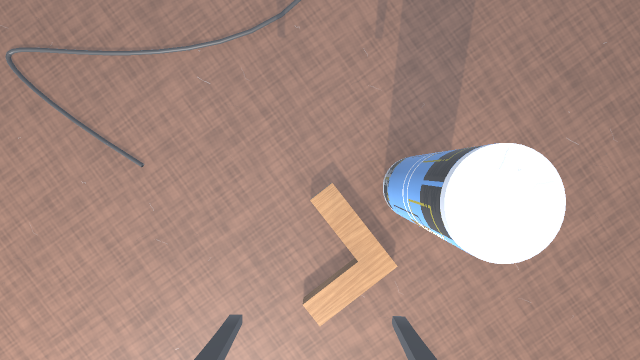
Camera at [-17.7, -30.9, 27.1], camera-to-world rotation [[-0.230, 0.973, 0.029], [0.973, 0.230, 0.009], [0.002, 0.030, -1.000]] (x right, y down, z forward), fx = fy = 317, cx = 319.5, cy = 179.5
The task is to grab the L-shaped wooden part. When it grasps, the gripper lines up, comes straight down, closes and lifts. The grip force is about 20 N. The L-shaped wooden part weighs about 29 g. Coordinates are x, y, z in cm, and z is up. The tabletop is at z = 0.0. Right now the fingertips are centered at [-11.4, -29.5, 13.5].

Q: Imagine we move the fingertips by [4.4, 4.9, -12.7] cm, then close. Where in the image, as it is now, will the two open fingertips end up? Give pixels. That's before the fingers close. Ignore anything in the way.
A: [324, 311] and [401, 312]

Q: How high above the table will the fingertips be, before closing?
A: 0.8 cm

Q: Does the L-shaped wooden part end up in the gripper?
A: No.
